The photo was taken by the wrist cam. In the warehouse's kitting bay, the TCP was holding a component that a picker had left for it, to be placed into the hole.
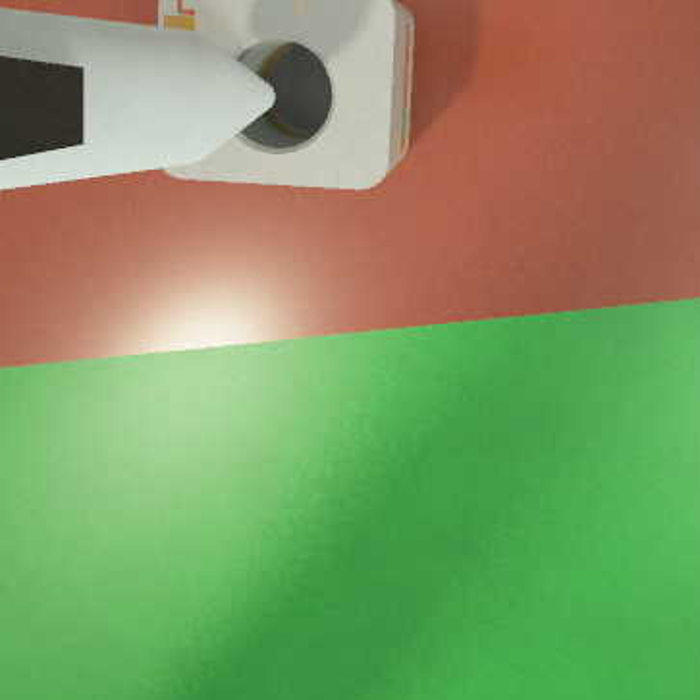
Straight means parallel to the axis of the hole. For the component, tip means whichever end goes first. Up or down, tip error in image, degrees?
Down 6°
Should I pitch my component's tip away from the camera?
Yes.
